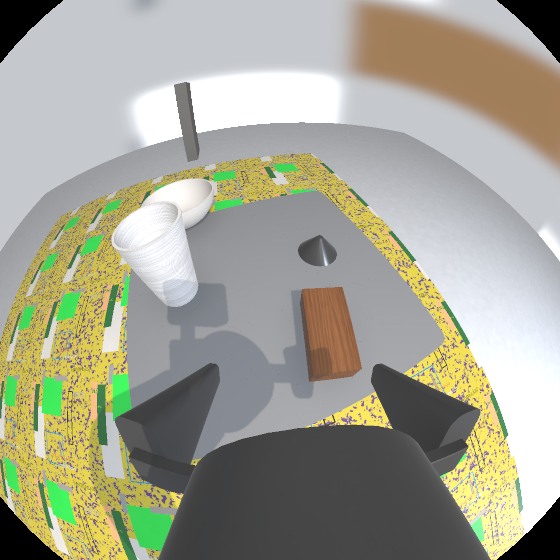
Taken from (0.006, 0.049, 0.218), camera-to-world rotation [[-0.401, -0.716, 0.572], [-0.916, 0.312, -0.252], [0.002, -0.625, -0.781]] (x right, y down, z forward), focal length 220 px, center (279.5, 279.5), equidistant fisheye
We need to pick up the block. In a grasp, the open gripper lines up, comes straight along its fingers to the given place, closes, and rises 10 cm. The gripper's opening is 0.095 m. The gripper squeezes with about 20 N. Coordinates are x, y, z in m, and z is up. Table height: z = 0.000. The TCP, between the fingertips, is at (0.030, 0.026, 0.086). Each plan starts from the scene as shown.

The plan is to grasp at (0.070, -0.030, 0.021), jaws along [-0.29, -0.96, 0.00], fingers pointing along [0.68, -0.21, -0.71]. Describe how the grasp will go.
It's held firmly, and lifts cleanly.

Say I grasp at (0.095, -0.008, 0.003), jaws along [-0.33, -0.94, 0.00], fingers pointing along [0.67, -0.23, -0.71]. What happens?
A finger hits the block on the way in.

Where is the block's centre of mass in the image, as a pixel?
(327, 332)

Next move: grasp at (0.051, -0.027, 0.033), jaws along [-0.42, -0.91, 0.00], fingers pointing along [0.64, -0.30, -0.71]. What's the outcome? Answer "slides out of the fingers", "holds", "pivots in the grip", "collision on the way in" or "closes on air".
slides out of the fingers

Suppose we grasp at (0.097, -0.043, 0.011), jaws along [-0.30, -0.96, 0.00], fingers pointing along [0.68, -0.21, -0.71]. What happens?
It's held firmly, and lifts cleanly.

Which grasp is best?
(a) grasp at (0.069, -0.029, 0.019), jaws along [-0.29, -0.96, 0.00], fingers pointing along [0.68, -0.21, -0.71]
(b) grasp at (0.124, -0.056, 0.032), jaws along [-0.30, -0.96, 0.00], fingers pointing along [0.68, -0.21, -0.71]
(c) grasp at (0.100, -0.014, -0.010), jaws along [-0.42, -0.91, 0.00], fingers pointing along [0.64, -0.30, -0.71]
(a)
